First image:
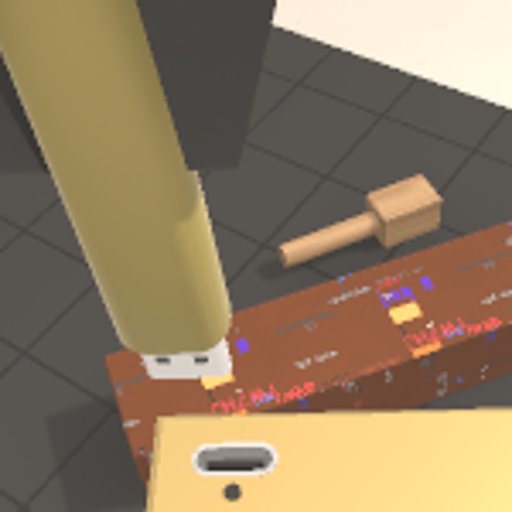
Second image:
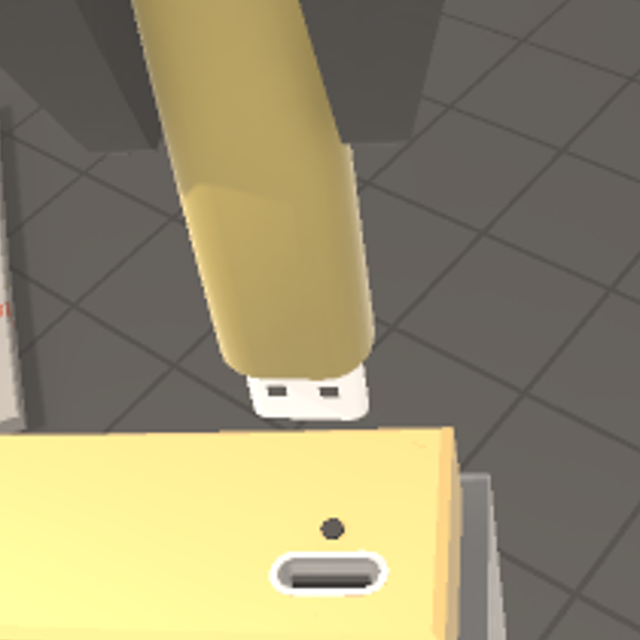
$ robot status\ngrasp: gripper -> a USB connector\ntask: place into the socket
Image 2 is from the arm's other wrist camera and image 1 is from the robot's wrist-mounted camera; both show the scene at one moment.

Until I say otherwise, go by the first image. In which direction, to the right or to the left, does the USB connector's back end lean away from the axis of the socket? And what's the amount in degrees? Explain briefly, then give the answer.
Tip at (190, 368)
30 mm back along its center line: (112, 131)
If it were straight, that would be at (127, 130)
The difference has a component of 15.1 px to the left
At about 14.09 px/mm, that's 15.1 / 14.09 = 1.1 mm
Its back end leans asin(1.1 / 30) = 2° that way, so its tip points to the right
Answer: 2° left
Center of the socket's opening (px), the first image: (234, 459)
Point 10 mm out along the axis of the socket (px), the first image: (224, 413)
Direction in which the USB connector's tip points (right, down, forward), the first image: [0.12, 0.62, 0.78]
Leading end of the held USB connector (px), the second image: (311, 407)
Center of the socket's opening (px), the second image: (328, 573)
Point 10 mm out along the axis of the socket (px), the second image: (307, 506)
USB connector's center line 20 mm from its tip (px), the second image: (270, 199)
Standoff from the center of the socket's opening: 20.5 mm
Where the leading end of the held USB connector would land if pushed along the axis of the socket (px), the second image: (352, 558)
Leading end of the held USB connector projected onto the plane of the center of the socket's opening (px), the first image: (216, 470)
